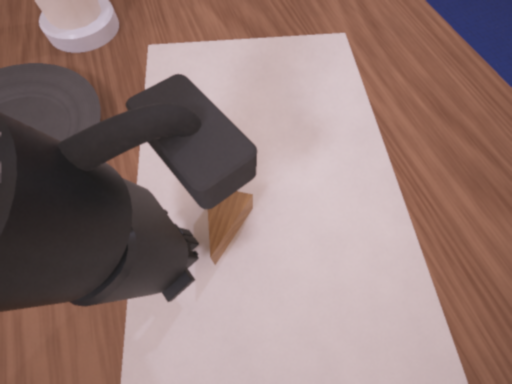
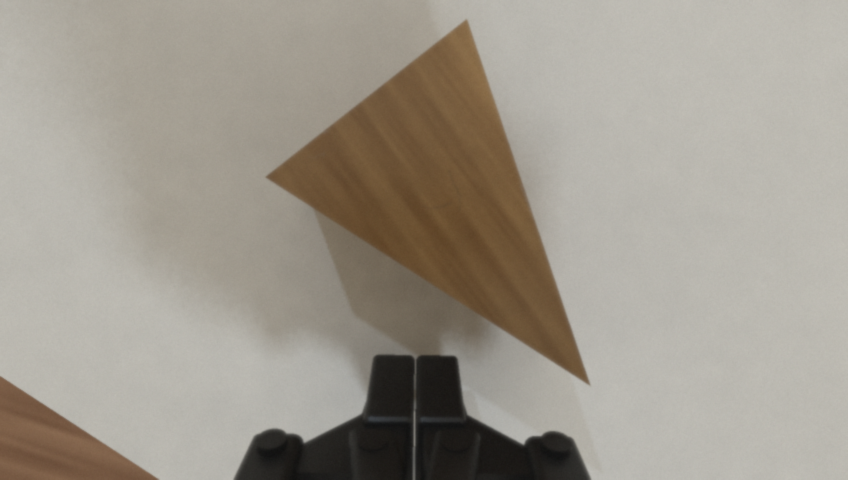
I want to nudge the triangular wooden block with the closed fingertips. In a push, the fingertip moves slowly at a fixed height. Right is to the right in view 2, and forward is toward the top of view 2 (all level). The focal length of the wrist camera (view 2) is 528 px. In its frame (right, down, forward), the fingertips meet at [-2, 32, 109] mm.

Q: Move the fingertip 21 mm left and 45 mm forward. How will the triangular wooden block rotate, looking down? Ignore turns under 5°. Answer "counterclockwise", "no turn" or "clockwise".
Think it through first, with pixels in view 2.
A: The push goes from [414, 395] to [310, 174].
In view 2, it goes mostly up.
The center of mass is at [437, 200].
The push's line passes left of the center of mass.
Pushing up, left of the center of mass, turns it clockwise.
Answer: clockwise

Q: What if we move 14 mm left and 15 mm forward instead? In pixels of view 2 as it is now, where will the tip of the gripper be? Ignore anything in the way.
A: [347, 321]

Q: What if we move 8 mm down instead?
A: [415, 383]
